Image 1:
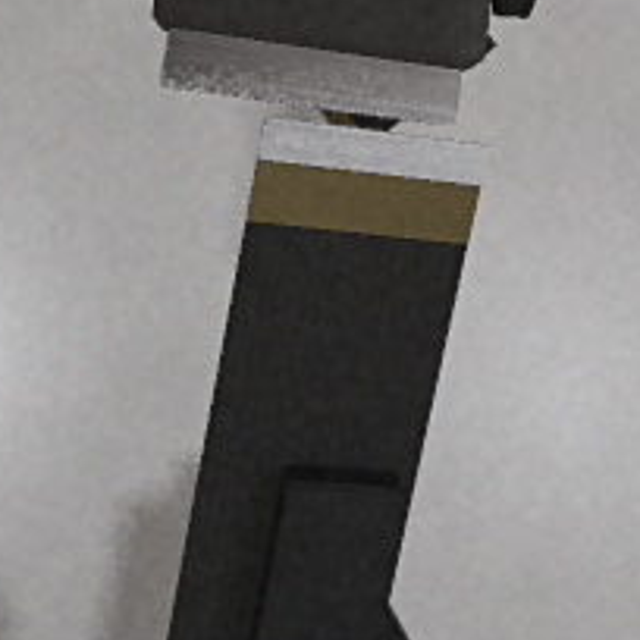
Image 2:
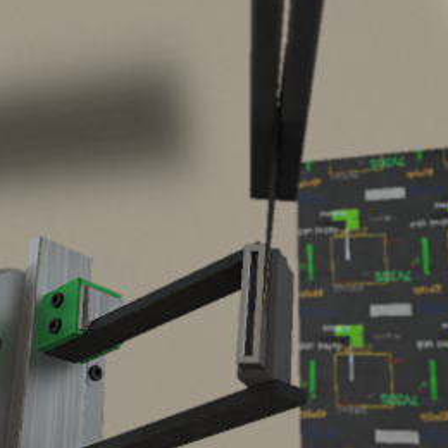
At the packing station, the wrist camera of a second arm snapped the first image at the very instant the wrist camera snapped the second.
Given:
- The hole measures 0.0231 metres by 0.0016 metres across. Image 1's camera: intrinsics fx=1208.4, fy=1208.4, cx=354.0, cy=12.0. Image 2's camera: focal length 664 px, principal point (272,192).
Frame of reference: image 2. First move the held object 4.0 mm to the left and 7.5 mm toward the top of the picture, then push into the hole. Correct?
Not yet. That move goes the wrong way. Tilt the held object's tail end 16° to the left, pivoting on its tip. Twist it 3° anticlockwise, as seen from its tail end. Shift the held object 4.0 mm to the left and 7.5 mm toward the bottom of the picture. Then guide it straight in.
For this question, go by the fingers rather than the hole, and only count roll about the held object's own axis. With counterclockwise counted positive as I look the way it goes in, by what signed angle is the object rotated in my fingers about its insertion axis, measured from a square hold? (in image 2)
-2°
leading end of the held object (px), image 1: (380,131)
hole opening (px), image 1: (307,106)
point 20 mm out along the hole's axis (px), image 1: (276,333)
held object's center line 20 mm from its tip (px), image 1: (339,329)
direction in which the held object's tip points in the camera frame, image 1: [0.19, -0.97, -0.16]
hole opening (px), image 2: (251,300)
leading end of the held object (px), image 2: (267,263)
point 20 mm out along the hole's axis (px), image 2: (222,263)
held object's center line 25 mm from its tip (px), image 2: (271,210)
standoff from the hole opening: 1.3 mm
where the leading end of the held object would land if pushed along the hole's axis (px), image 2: (269,265)
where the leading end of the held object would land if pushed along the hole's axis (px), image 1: (381,117)
